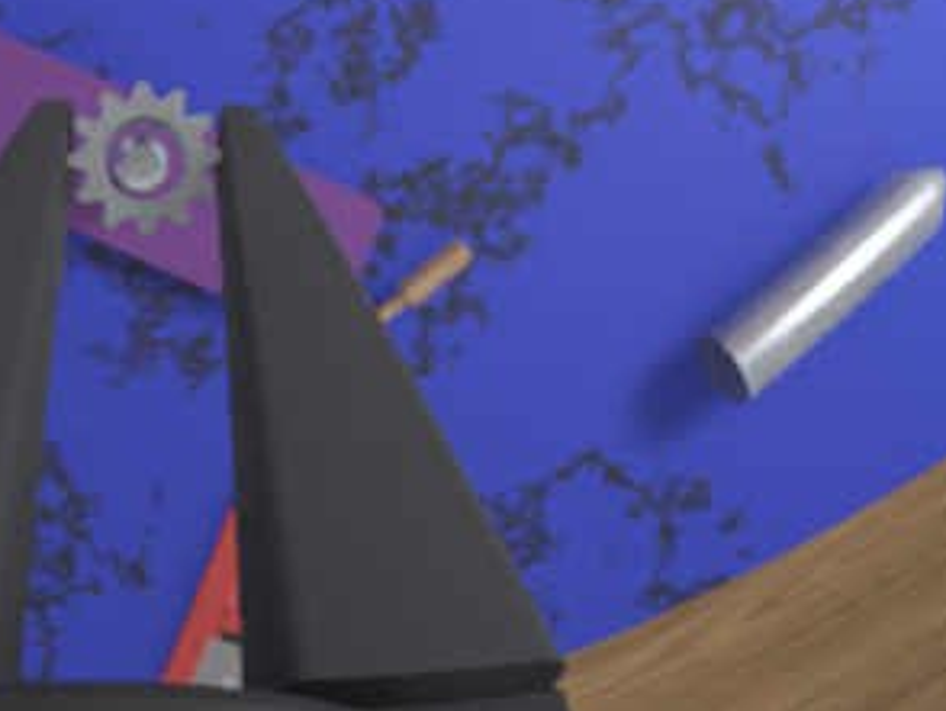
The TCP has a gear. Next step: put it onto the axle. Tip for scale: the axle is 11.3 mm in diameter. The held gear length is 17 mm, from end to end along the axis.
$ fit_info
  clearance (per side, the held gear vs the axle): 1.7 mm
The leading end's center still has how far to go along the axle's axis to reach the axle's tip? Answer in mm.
Can't tell exactly when looking along the axis: roughly 0 to 18 mm. A look from the side would settle it.

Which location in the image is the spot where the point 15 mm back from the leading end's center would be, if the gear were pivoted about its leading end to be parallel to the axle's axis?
[144, 158]

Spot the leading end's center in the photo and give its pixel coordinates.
[144, 164]

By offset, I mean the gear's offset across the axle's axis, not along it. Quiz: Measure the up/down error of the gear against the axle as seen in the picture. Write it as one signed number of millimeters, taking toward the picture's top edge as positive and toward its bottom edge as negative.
-1.4 mm

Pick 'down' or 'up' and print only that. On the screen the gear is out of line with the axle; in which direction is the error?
down

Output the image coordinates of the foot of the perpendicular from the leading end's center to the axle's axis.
[140, 157]

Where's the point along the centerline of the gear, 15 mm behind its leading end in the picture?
[144, 158]

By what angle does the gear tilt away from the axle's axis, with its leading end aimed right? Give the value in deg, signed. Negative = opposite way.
0

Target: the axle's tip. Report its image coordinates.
[140, 161]

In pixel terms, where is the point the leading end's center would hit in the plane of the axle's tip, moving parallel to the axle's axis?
[144, 168]

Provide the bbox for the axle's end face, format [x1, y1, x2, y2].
[123, 144, 158, 179]
